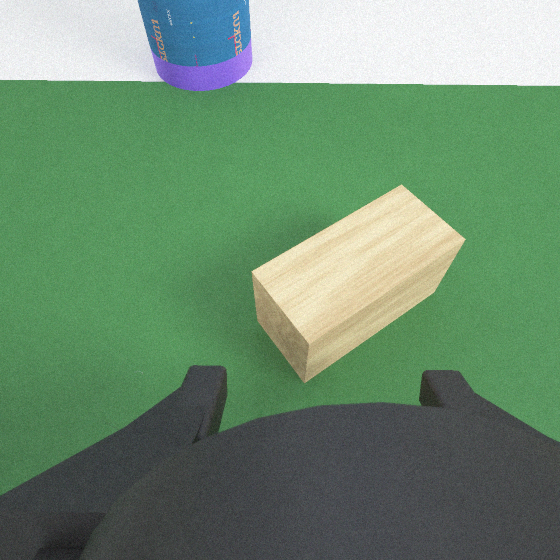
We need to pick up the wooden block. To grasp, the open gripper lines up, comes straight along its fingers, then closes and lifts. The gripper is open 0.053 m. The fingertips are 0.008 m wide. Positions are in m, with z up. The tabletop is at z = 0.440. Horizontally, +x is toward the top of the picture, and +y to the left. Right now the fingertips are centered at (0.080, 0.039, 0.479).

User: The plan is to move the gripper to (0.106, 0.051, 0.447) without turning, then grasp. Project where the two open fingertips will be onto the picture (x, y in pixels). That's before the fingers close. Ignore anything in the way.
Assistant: (210, 340) and (353, 343)

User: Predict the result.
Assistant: A finger hits the wooden block on the way in.

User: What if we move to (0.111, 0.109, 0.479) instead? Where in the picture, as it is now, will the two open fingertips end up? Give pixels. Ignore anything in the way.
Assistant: (14, 285) and (181, 288)
